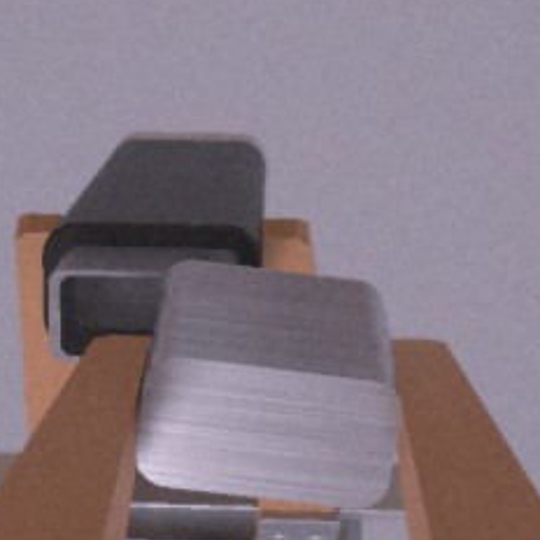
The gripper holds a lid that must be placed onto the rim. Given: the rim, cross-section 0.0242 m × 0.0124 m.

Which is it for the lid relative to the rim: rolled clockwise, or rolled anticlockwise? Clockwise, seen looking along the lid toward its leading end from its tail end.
Clockwise
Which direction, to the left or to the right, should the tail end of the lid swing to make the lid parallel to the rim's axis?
Left
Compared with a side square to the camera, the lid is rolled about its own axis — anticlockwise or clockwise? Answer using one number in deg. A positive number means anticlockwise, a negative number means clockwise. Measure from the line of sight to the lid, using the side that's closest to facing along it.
-7
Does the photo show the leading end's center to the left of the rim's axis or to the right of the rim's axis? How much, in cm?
1.6 cm right
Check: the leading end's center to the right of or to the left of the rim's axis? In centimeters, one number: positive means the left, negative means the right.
-1.6
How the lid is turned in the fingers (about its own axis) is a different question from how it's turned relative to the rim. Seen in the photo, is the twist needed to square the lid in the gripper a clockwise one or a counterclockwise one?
It's a counterclockwise twist.
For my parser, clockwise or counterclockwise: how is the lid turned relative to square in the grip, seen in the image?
clockwise
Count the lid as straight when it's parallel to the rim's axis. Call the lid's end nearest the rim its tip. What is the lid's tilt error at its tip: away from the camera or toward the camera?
The tip is off by 10° toward the camera.
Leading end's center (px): [268, 327]
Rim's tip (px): [142, 317]
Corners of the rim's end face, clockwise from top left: [48, 269], [236, 273], [234, 365], [49, 361]
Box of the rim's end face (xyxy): [48, 269, 236, 365]
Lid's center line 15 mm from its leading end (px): [268, 384]
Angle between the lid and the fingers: 0°
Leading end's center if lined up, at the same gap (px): [140, 321]
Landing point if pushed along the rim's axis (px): [268, 323]
